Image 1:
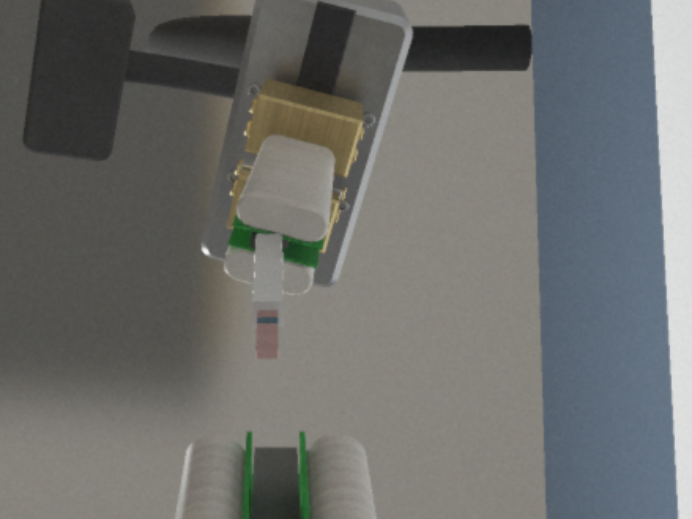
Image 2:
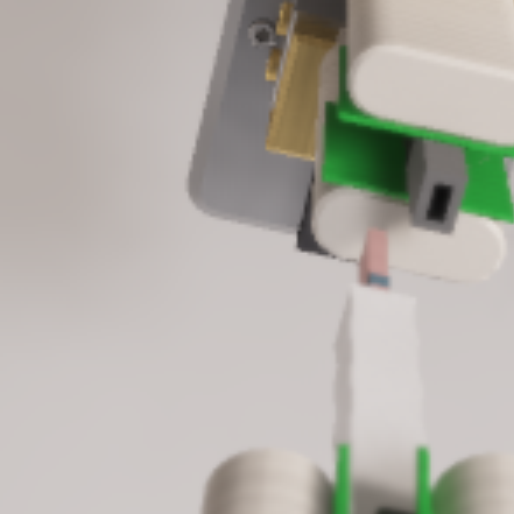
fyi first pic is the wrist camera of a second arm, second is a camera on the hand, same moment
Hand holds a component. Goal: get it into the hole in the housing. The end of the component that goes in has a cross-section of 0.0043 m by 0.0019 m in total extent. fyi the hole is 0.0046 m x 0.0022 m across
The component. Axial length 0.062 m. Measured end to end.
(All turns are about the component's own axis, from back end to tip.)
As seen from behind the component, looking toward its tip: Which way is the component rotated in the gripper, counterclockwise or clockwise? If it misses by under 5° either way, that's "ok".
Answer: Clockwise
